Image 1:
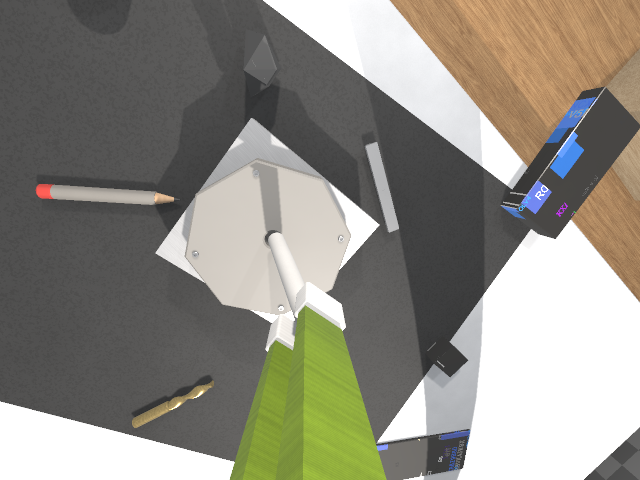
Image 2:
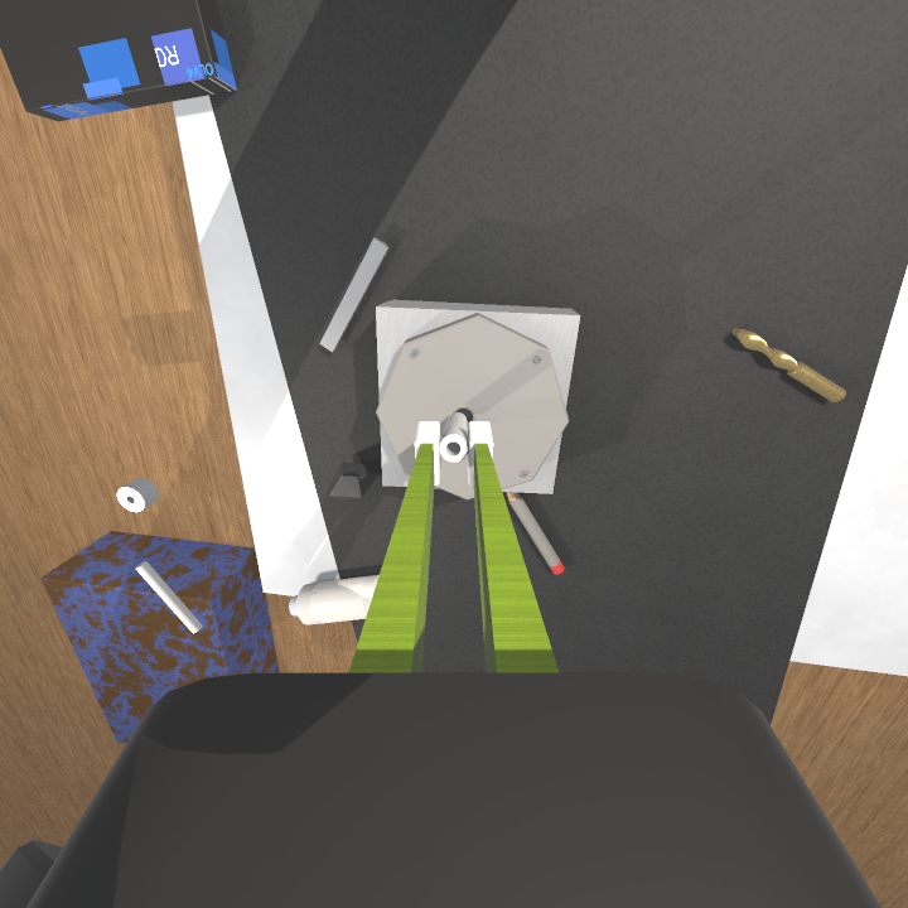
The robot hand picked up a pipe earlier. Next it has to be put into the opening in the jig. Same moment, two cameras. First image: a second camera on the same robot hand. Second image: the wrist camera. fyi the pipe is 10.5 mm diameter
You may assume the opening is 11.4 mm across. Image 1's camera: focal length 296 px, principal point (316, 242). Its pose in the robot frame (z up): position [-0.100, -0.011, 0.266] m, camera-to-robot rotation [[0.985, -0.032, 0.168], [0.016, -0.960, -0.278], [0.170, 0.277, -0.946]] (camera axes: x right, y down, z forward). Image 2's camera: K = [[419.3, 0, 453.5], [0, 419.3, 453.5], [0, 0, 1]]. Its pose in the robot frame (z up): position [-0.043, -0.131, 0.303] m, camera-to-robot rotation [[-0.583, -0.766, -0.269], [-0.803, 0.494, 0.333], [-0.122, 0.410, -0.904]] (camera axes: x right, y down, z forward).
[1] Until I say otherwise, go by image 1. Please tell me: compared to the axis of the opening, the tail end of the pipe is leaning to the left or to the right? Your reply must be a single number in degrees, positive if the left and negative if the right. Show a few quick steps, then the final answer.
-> Tip at (276, 240)
50 mm back along its center line: (294, 286)
If it were straight, that would be at (274, 275)
The difference has a component of 20.5 px to the right
At about 2.05 px/mm, that's 20.5 / 2.05 = 10.0 mm
Its tail end leans asin(10.0 / 50) = 12° that way, so its tip points to the left
=> -12
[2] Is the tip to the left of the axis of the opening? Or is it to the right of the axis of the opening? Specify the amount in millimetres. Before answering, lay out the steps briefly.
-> Tip at (276, 240), opening at (273, 239)
Gap along the axis ≈ 6.7 mm
Pushed straight in, it lands at (276, 236)
Its miss has a component of 3.1 px to the right
Scale that way ≈ 1.53 px/mm
Offset = 3.1 / 1.53 = 2.0 mm
=> Right, 2.0 mm
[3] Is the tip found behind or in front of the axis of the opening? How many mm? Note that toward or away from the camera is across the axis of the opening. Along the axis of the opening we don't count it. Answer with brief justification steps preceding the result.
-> Image 1: tip at (276, 240), opening at (273, 239)
Image 2: tip at (457, 421), opening at (463, 418)
Let g be the gap along the axis, d the offset away from image 1's camera, and s the offset to the right in image 1
s ≈ 2.0 mm
In image 1 it looks -0.1 mm out along the axis: 0.34 g + 0.94 d - 0.01 s = -0.1
In image 2 it looks 1.9 mm out along the axis: 0.34 g - 0.51 d - 0.79 s = 1.9
Solving: g = 6.6 mm, d = -2.5 mm
=> In front, 2.5 mm
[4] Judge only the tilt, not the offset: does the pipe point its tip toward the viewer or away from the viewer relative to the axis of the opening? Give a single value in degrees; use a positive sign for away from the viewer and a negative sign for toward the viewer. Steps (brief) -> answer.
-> Tip at (276, 240)
50 mm back along its center line: (294, 286)
If it were straight, that would be at (274, 275)
The difference has a component of 11.8 px away from the viewer
At about 1.82 px/mm, that's 11.8 / 1.82 = 6.5 mm
Its tail end leans asin(6.5 / 50) = 7° that way, so its tip points toward the viewer
=> -7
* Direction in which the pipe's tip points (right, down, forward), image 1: [-0.30, -0.47, 0.83]
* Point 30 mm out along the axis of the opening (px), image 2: (462, 438)
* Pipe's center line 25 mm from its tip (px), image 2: (456, 427)
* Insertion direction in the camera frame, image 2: [0.03, -0.42, 0.91]
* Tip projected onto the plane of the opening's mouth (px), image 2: (458, 417)
